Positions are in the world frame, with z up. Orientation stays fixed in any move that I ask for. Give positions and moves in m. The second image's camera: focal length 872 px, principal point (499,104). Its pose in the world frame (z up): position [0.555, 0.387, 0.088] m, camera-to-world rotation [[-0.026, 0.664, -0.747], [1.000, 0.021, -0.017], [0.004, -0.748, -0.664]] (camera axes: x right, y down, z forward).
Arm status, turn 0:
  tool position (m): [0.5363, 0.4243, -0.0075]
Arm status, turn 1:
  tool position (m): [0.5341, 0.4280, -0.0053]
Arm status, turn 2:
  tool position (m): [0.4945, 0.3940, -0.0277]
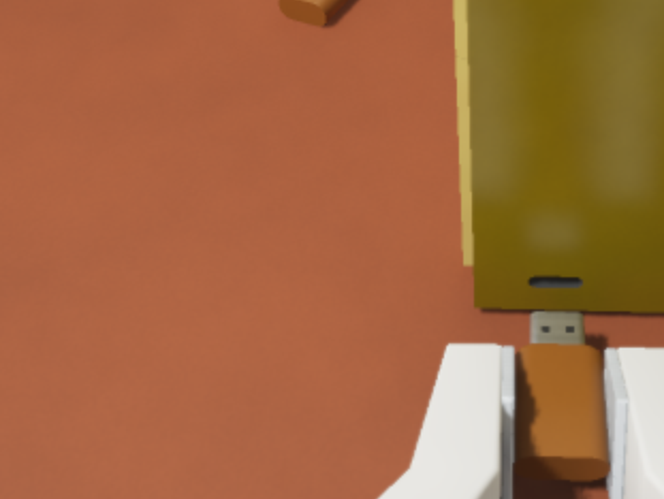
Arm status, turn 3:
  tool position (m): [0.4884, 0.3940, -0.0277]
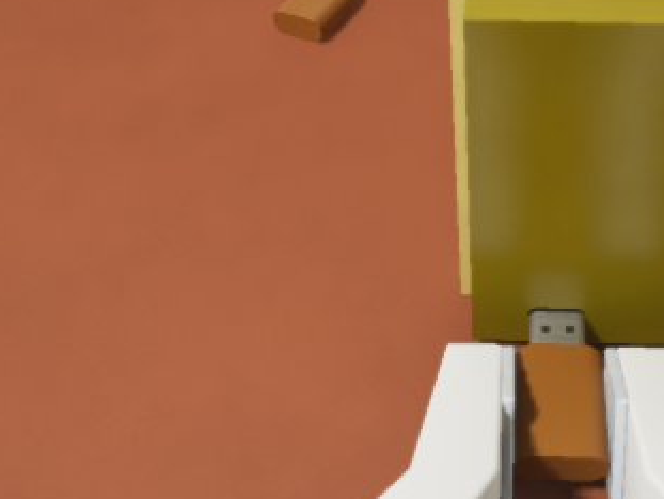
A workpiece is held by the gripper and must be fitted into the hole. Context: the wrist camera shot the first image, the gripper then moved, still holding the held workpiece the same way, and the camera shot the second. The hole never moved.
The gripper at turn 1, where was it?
[0.5341, 0.4280, -0.0053]
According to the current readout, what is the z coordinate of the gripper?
-0.0277
